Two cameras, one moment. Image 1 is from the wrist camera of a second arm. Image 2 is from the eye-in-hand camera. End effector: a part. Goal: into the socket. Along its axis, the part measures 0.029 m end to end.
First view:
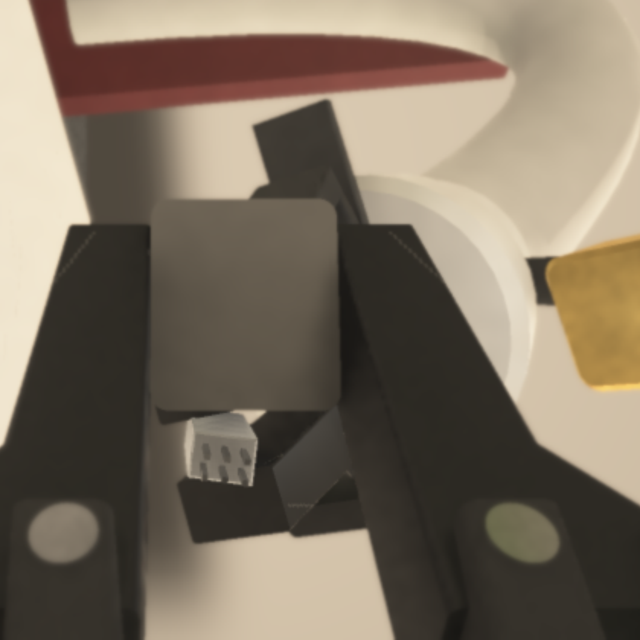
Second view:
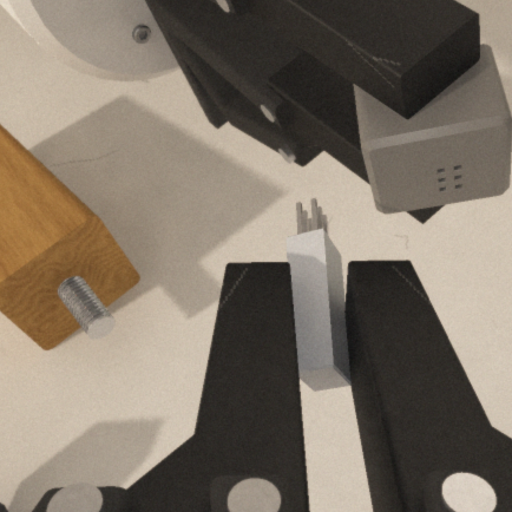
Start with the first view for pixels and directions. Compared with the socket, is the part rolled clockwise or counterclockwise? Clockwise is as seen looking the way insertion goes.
counterclockwise
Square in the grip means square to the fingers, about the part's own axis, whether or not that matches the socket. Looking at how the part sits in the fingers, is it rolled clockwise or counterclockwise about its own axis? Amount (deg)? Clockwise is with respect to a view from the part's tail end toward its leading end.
24 degrees counterclockwise
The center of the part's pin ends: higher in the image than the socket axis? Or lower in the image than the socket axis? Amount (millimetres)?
23 mm lower
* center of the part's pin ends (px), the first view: (226, 470)
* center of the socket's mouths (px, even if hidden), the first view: (217, 287)
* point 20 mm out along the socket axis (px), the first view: (209, 286)
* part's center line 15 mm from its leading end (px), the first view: (219, 446)
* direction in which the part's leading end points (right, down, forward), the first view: [0.00, -0.12, -0.99]
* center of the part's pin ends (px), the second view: (311, 209)
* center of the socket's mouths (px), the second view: (450, 179)
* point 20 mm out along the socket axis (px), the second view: (474, 290)
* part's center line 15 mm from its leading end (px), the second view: (317, 291)
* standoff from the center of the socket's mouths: 2 mm
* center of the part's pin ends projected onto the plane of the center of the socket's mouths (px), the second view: (311, 199)
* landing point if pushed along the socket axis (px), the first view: (227, 473)
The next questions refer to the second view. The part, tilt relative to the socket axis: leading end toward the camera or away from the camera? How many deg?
0 degrees
